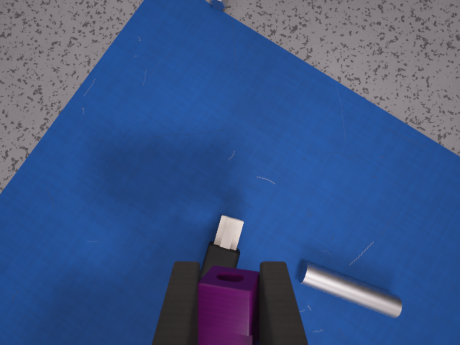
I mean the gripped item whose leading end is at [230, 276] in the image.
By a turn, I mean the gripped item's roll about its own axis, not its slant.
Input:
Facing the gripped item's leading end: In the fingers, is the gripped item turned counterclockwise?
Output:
No
